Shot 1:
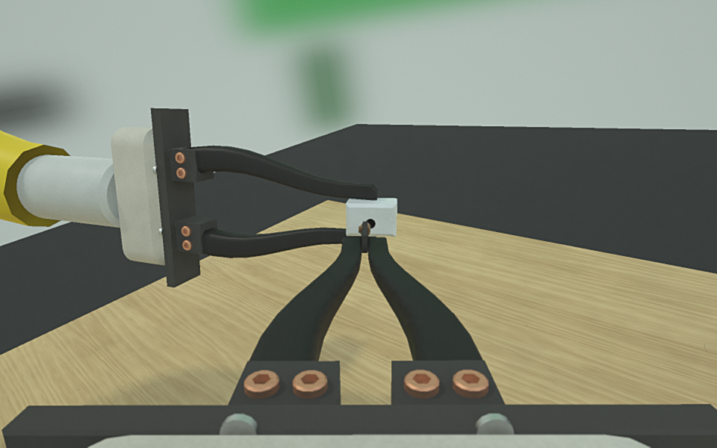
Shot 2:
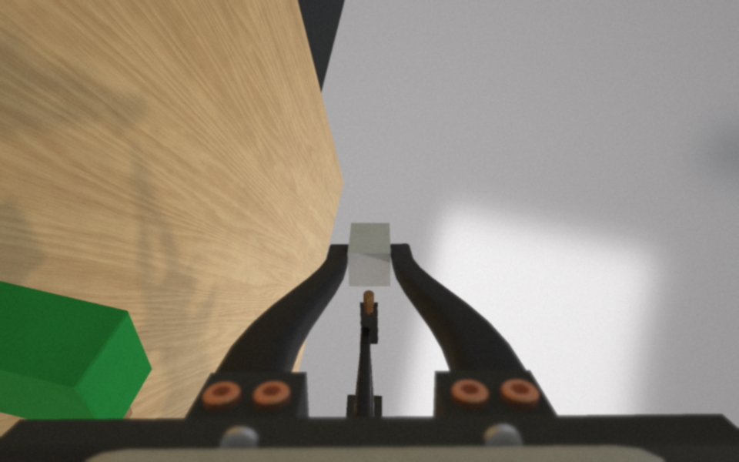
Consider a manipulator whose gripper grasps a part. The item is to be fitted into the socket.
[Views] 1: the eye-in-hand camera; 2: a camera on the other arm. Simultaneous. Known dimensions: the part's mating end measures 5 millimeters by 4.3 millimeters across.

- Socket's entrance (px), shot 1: [370, 223]
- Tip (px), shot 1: [365, 226]
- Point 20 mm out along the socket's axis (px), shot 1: [366, 234]
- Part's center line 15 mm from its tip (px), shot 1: [364, 235]
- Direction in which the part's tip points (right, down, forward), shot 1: [0.03, -0.23, 0.97]
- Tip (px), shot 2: [368, 293]
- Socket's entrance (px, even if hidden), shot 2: [366, 272]
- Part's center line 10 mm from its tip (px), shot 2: [369, 312]
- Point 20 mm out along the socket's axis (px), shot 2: [367, 312]
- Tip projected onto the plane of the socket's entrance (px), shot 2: [368, 274]
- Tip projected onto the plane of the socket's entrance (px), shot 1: [367, 222]
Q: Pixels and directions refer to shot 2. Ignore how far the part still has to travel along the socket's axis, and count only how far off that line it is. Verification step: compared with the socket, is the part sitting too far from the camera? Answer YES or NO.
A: NO
